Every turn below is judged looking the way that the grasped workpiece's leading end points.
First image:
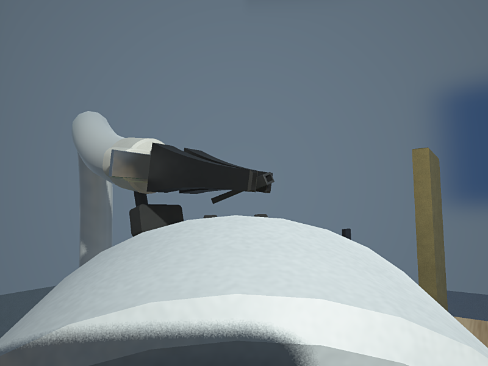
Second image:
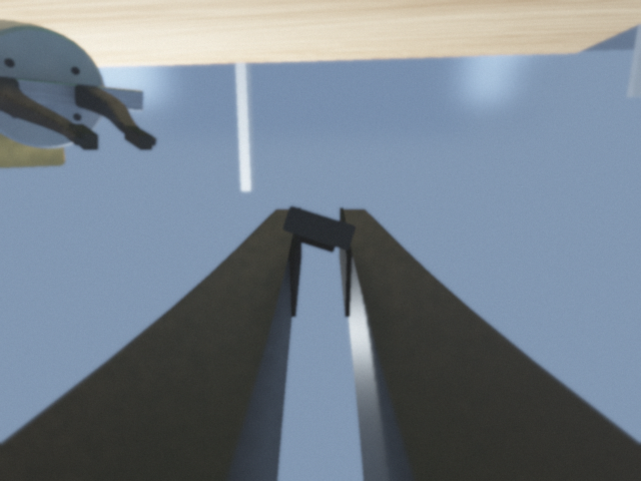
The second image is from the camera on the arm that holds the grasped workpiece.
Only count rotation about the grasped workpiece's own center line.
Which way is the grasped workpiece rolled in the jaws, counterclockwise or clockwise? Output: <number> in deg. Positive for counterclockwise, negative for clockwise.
-18
